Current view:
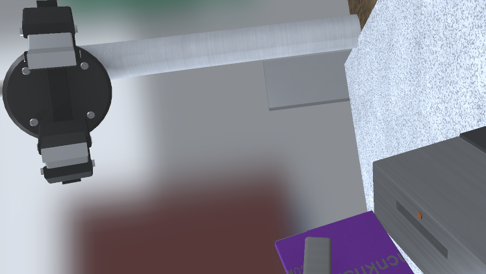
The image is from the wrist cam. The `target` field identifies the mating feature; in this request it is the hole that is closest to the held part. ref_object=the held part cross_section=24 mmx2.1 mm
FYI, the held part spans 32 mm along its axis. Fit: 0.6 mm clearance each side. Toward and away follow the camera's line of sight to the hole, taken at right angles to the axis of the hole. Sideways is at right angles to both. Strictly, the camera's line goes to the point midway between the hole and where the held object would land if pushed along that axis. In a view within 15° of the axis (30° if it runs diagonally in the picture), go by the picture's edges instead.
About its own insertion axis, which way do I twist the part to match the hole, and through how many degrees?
Counterclockwise, through 13 degrees.
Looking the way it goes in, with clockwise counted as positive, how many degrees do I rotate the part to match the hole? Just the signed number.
-13
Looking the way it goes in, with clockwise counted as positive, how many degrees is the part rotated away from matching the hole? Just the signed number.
+13
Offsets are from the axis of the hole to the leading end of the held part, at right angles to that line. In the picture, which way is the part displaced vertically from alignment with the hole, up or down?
Down
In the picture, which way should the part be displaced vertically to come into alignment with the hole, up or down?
Up
